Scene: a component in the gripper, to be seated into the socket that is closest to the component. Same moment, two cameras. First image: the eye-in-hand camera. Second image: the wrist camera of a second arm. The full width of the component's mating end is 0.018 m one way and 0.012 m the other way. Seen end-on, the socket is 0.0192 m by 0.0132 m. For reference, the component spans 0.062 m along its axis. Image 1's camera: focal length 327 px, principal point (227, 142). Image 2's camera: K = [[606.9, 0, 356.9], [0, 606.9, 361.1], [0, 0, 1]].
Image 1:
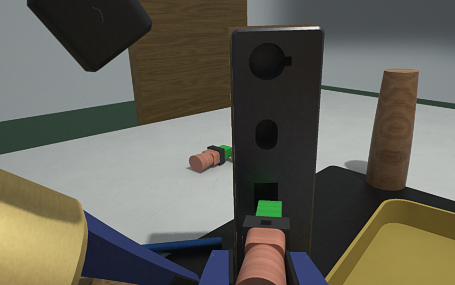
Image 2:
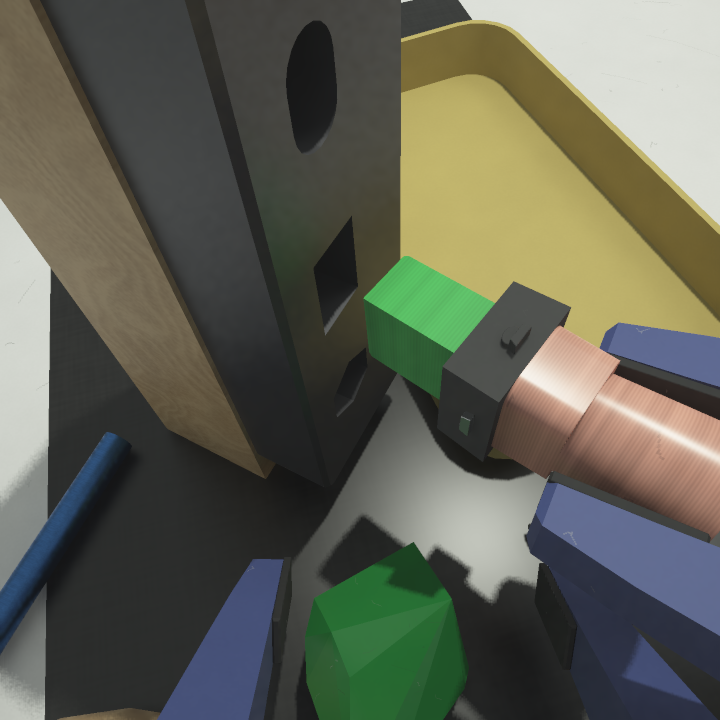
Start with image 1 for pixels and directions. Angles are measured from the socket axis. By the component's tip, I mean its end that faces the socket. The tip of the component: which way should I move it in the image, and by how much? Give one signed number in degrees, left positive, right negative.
11°
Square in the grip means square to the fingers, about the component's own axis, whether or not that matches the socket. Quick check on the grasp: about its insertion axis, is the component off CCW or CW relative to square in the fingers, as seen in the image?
CCW
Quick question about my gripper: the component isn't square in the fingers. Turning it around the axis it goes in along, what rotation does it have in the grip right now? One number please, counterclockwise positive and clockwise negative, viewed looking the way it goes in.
5°
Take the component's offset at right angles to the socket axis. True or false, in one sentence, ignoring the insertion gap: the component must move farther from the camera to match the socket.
False, it must not move farther from the camera.
